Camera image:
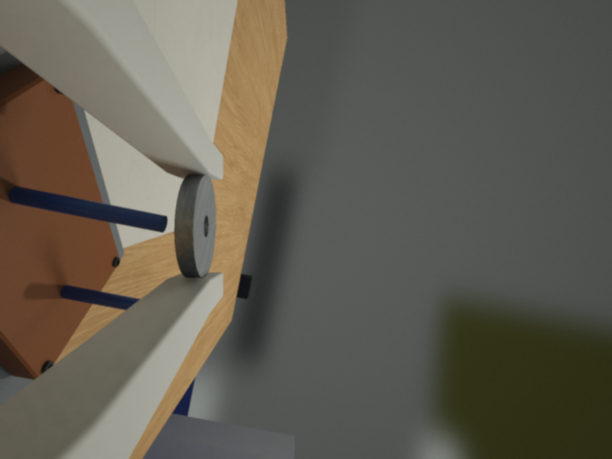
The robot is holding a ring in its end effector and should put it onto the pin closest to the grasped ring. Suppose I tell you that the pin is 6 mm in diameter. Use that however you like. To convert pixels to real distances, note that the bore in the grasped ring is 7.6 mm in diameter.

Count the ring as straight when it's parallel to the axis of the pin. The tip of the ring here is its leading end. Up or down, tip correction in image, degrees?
Up 9.7°
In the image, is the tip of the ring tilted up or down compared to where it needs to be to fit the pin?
down
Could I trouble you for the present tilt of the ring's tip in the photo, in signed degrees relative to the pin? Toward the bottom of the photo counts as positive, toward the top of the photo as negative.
+9.7°
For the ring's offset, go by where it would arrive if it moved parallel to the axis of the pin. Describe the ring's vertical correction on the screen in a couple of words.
Move it down
